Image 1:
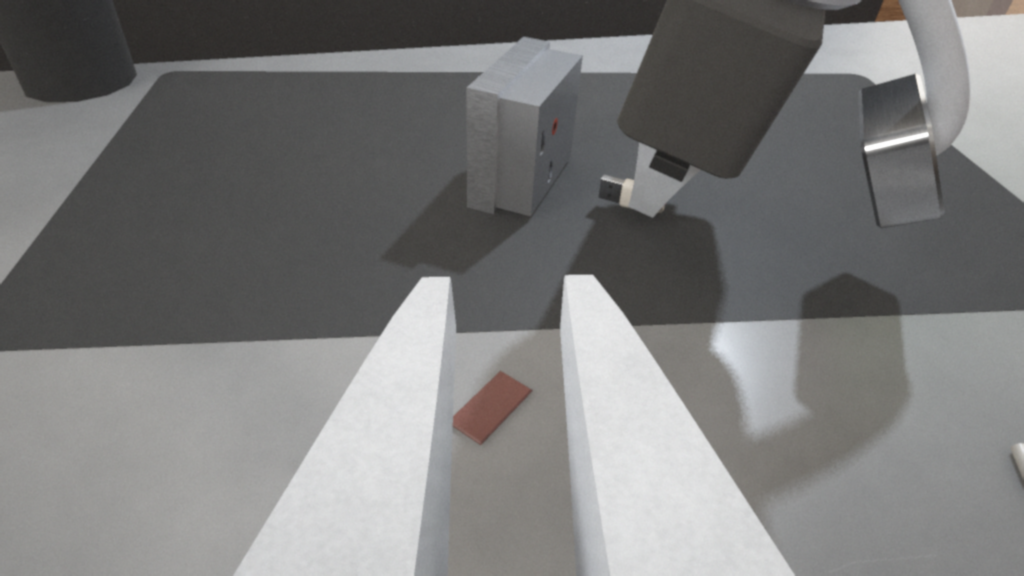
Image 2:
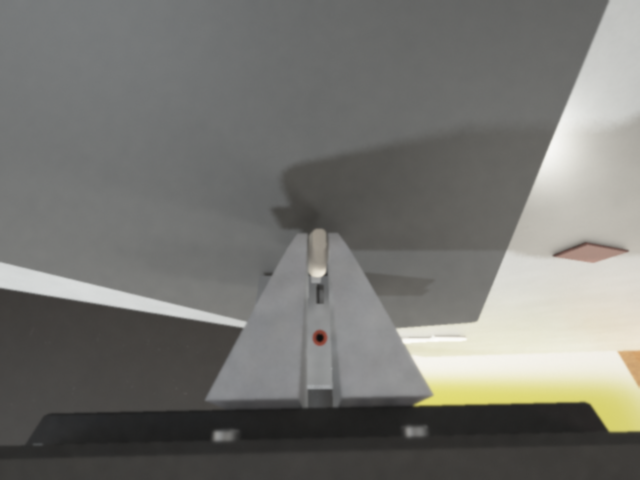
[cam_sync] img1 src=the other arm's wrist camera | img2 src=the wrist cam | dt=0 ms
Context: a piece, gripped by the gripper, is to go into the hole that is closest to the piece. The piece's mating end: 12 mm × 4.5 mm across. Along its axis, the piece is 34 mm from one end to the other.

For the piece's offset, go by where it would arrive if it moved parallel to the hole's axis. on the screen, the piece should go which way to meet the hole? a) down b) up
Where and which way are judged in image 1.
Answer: b
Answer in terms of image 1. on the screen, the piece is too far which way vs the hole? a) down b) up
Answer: a
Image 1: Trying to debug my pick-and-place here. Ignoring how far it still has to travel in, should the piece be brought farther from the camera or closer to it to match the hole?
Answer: Closer
